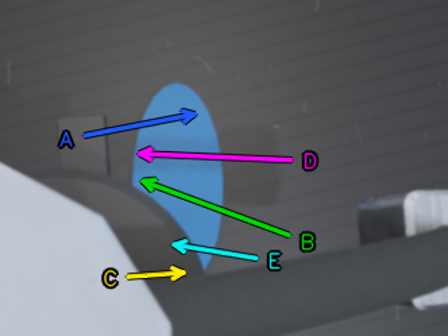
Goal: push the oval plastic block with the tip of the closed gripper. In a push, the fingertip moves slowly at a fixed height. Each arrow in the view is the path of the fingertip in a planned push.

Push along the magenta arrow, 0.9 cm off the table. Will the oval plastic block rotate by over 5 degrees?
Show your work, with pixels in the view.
The push goes from (291, 160) to (139, 153).
In the view, it goes mostly left.
The center of mass is at (177, 186).
The push's line passes above the center of mass.
Pushing left, above the center of mass, turns it counterclockwise.
Answer: Yes.
